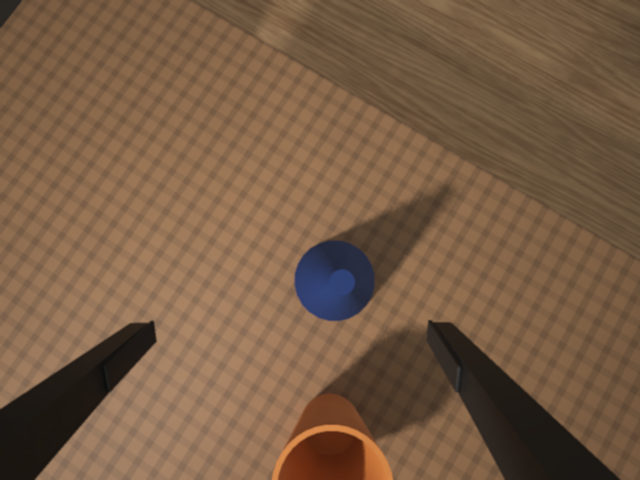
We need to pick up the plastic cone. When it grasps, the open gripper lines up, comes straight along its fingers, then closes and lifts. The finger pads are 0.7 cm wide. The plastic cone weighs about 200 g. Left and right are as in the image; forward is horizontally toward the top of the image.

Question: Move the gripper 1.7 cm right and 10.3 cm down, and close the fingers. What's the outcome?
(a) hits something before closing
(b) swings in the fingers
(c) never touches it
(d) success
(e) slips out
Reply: e
